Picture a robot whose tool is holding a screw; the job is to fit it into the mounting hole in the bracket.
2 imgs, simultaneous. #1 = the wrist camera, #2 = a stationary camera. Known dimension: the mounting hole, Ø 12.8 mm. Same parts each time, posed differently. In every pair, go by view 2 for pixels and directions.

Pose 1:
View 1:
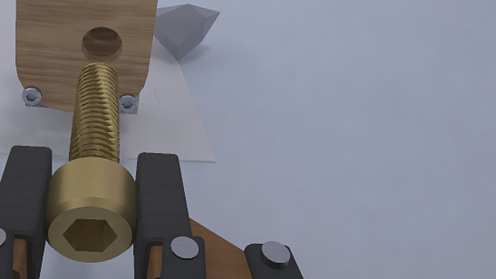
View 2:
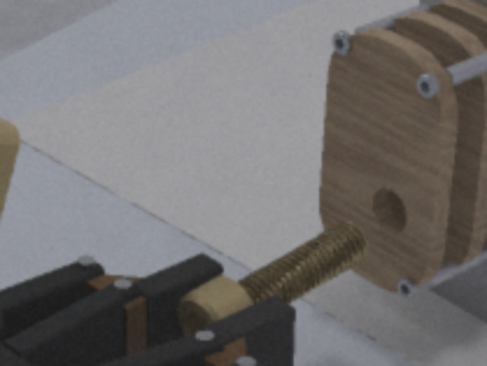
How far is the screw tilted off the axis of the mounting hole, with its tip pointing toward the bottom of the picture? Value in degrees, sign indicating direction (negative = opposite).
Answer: -5

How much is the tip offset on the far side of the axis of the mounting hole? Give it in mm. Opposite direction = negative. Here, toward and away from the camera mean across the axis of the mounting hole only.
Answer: 3.4

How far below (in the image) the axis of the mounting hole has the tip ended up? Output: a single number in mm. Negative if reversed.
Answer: 3.3

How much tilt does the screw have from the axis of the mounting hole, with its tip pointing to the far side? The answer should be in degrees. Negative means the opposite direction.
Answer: -4

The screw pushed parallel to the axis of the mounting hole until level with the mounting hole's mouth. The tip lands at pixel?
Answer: (387, 225)

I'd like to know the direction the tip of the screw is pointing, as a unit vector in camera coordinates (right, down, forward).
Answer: [0.75, -0.45, 0.48]

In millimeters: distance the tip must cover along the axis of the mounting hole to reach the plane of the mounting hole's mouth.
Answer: 12.3 mm

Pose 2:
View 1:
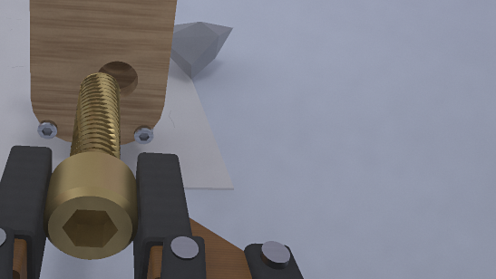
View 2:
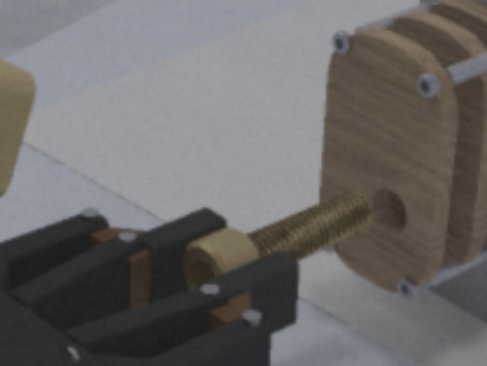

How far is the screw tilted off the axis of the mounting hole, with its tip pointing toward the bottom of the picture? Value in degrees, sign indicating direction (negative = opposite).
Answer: 0

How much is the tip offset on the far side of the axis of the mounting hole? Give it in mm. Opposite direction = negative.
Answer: 3.8

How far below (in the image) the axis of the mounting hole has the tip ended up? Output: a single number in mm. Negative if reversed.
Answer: -3.4

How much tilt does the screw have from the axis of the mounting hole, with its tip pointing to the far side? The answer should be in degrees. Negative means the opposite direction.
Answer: 0

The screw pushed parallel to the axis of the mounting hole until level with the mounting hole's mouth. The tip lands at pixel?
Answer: (376, 203)

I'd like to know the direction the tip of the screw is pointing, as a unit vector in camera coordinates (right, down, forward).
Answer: [0.76, -0.36, 0.54]

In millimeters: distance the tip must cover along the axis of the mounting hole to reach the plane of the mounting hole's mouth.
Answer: 6.6 mm

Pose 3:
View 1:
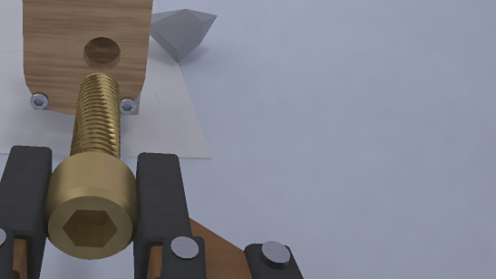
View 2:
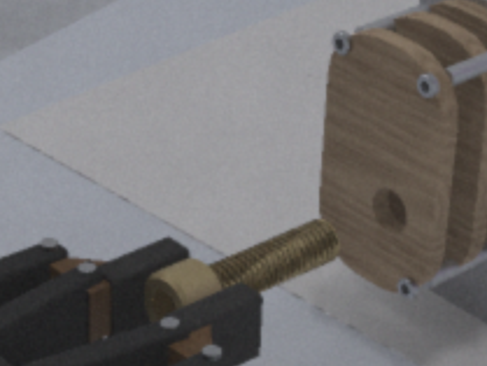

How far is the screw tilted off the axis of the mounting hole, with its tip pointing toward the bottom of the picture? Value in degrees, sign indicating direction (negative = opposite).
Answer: 0

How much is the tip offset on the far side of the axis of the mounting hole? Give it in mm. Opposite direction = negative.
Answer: -0.1

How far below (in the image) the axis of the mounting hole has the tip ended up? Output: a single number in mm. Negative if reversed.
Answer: 0.0

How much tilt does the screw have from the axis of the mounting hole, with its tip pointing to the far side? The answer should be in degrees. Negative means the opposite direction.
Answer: 0

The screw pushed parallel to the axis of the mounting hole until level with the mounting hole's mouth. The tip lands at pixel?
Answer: (389, 211)

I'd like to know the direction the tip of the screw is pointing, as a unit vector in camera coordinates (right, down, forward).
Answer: [0.76, -0.36, 0.54]

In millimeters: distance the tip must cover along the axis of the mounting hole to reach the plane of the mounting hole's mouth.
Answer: 23.5 mm

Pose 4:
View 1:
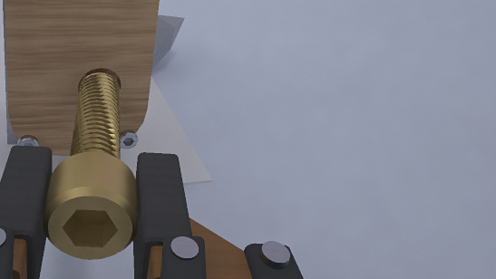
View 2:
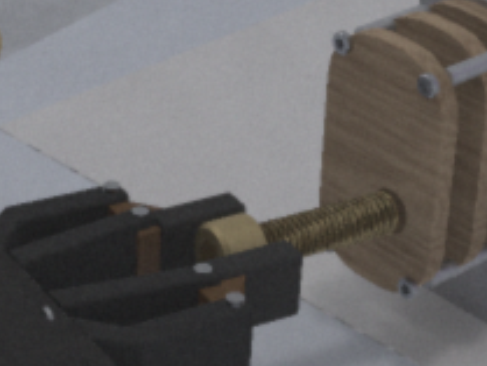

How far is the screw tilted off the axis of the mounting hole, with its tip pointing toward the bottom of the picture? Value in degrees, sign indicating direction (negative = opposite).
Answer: 7

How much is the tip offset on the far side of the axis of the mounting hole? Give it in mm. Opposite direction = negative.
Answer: 0.1

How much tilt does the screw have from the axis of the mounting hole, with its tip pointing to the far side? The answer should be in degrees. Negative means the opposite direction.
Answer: -7

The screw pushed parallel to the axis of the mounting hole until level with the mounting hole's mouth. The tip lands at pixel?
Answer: (389, 211)

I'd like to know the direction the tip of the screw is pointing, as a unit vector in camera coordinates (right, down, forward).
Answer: [0.87, -0.26, 0.43]

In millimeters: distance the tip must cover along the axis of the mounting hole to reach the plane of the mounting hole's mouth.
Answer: 1.1 mm
